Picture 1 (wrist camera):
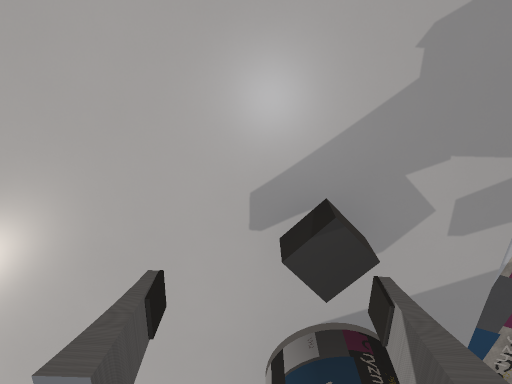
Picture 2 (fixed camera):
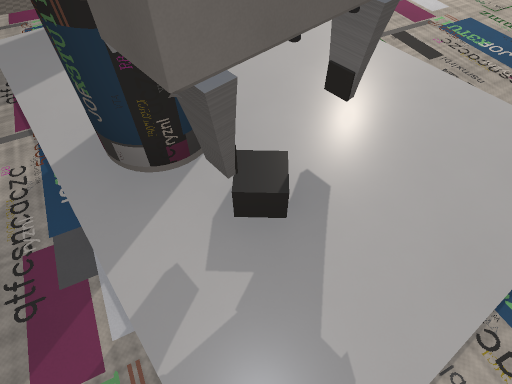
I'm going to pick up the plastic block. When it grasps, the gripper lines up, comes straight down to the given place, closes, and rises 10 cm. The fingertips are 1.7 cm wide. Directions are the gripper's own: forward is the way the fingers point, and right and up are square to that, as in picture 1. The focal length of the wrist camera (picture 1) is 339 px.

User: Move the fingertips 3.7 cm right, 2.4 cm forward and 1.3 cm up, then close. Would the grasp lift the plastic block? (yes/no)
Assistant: yes
